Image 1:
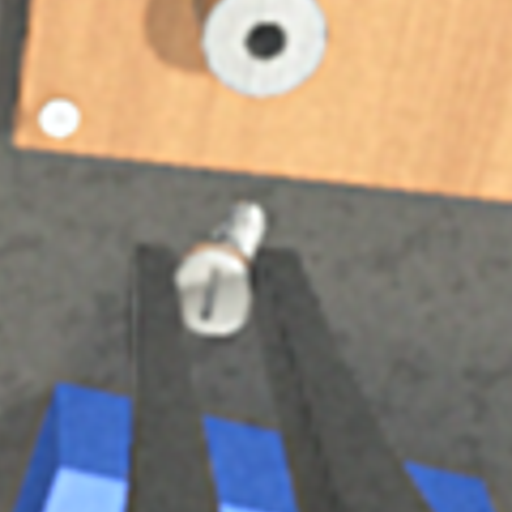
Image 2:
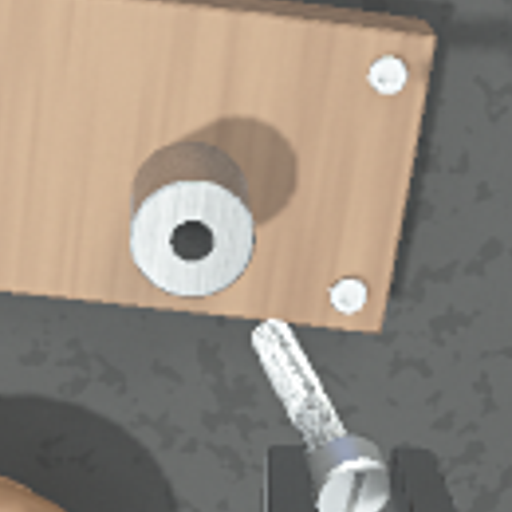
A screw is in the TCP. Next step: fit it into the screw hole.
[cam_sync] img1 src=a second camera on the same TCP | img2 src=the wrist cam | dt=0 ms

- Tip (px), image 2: (271, 335)
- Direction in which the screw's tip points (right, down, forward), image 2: [-0.24, -0.61, 0.75]
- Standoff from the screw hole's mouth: 37.8 mm
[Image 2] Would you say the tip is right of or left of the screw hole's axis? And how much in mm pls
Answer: 7.4 mm right
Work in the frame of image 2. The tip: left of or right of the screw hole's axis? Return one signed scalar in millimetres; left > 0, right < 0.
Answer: -7.4
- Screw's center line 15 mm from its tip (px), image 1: (224, 263)
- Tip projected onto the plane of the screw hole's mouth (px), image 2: (250, 202)
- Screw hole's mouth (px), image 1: (265, 41)
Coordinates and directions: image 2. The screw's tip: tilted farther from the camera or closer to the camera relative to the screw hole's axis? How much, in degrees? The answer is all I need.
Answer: 13° closer
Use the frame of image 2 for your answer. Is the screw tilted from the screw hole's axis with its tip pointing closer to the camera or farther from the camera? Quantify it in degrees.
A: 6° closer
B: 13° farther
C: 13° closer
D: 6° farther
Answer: C
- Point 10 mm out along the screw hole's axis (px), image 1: (277, 72)
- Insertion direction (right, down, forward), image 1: [0.01, -0.47, 0.88]
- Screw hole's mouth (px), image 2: (192, 241)
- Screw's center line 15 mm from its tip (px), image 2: (320, 429)
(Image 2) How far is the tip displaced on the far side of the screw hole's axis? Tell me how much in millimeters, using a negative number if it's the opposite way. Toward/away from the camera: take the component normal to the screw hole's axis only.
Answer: -4.2
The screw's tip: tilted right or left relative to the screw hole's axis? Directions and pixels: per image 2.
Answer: Left
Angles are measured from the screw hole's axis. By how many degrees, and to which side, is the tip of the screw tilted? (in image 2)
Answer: 13° to the left
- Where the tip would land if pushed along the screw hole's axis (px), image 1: (207, 78)
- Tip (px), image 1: (244, 221)
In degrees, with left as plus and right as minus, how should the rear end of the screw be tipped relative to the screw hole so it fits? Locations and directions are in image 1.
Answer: -10°
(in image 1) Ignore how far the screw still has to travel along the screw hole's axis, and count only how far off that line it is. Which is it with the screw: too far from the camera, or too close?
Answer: Too far from the camera, 2.5 mm.
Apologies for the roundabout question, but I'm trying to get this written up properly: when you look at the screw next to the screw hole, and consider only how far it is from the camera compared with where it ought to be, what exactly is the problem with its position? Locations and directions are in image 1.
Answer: It's too far from the camera
